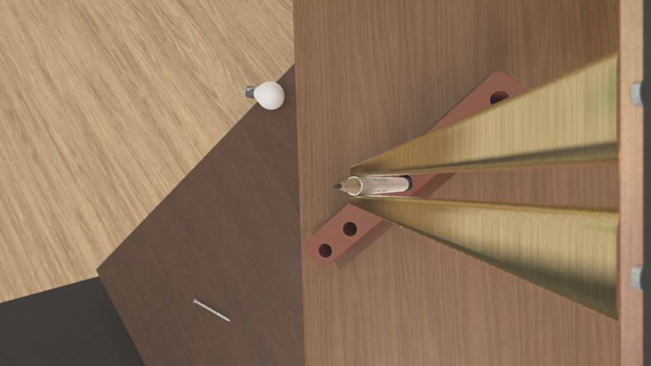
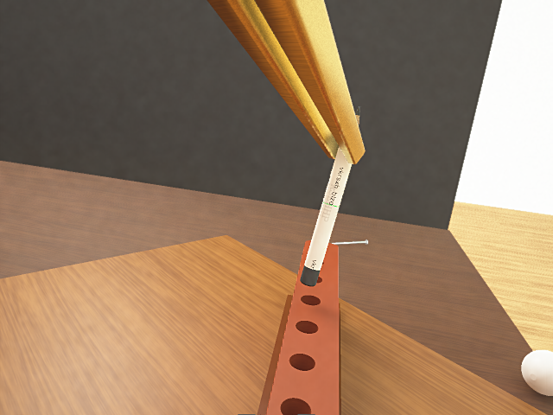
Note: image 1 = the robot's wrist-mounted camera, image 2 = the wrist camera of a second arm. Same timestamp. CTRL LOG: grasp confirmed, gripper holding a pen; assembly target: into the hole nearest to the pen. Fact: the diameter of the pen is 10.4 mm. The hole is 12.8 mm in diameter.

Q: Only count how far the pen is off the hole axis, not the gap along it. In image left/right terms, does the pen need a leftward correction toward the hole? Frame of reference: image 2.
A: No
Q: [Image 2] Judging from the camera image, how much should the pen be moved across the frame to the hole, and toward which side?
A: 3.4 mm toward the right
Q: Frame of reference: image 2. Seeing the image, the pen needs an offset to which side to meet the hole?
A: The right
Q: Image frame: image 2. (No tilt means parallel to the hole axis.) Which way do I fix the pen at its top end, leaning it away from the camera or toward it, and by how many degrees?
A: Toward the camera, 10°
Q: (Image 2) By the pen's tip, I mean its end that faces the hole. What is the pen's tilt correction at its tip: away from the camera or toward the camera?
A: The tip needs 10° away from the camera.
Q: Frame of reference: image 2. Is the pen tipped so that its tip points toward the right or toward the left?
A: Its tip points toward the left.
